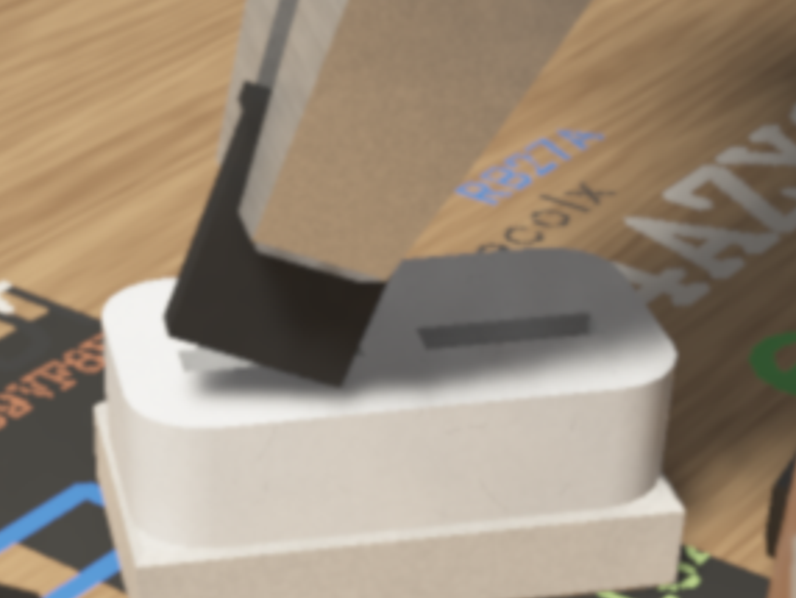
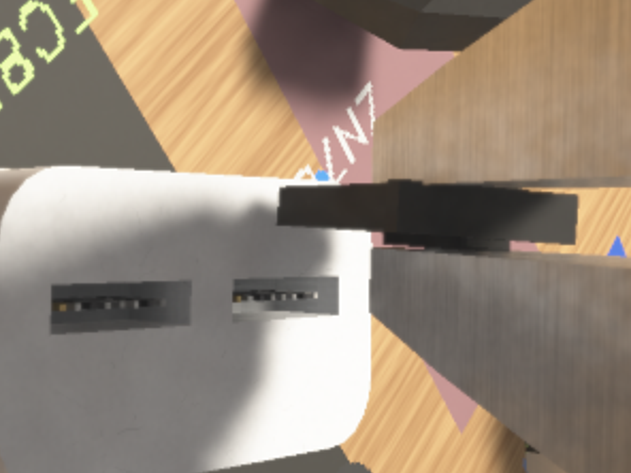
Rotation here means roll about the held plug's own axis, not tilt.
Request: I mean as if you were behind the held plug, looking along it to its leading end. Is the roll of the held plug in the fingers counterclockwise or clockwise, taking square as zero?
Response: clockwise
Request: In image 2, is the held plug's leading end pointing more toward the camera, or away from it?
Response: away
